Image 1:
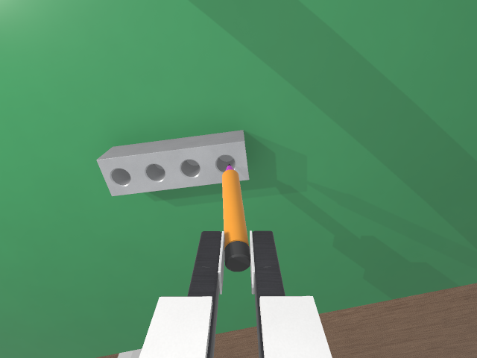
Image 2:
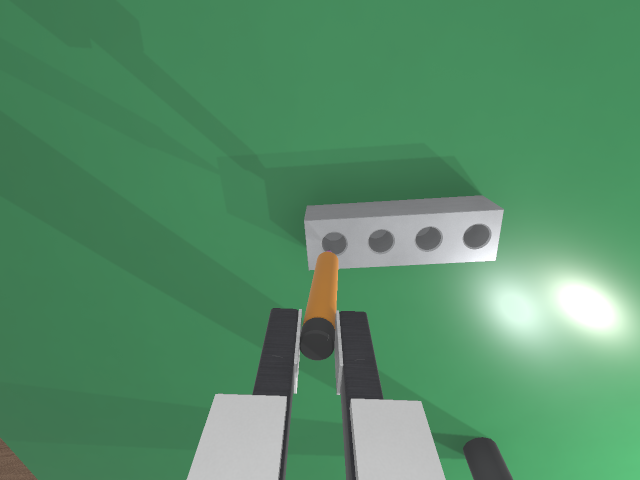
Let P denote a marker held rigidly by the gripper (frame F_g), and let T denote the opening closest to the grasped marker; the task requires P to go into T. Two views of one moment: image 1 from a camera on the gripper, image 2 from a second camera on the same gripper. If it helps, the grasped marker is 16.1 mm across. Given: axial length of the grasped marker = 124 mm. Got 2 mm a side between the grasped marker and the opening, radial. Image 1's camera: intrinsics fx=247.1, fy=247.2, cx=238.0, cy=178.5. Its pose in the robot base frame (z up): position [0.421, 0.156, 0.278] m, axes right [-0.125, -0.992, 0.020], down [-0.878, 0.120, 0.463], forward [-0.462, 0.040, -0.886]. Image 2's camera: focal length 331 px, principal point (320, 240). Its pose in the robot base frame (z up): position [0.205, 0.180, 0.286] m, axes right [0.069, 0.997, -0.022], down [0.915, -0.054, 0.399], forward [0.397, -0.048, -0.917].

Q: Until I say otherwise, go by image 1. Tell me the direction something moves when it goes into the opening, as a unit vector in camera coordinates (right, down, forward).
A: [-0.02, -0.46, 0.89]

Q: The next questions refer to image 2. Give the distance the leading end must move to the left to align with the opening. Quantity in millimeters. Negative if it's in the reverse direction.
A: -4.0

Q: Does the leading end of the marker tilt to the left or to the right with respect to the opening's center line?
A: Right

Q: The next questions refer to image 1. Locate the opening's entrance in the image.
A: (225, 164)

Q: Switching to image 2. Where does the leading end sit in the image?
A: (329, 250)

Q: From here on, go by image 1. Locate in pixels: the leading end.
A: (229, 164)

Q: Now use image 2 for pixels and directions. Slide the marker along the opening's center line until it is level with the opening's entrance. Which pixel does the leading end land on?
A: (329, 247)

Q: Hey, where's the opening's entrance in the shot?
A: (334, 244)

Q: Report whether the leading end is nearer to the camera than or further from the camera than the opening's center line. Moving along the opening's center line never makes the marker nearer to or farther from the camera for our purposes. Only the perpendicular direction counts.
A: Further

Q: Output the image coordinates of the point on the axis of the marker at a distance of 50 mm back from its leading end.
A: (325, 276)

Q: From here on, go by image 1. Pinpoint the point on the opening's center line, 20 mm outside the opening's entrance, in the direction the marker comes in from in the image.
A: (225, 172)

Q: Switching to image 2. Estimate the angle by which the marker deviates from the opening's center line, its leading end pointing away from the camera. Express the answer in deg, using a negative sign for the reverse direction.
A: 5

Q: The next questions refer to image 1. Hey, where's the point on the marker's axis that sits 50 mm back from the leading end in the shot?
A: (231, 192)

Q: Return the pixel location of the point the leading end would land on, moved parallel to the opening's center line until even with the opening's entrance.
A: (229, 162)

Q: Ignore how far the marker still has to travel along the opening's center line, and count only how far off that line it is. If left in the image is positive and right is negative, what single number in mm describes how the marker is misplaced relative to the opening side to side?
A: -3.6 mm

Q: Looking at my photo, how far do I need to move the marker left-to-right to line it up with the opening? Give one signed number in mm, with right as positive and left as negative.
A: -3.6 mm

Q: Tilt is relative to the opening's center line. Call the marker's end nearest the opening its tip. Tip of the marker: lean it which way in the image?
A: Right

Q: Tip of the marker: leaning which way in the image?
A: Left
